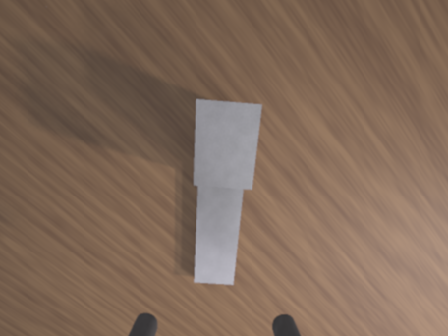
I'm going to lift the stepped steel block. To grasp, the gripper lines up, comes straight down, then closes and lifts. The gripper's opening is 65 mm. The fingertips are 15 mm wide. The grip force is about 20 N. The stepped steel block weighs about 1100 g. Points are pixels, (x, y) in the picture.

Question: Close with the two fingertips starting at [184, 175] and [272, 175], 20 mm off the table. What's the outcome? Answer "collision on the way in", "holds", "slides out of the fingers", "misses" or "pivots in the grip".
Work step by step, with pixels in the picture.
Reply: Way in: clear.
The fingers overlap it by 43 mm from their tips.
Width at the pads: 35 mm
Once gripped, the pads press on it head-on.
Weight: about 1100 g
Center of mass: [222, 174], 2 mm horizontally from the middle of where it's gripped
The pads can hold that.
Answer: holds
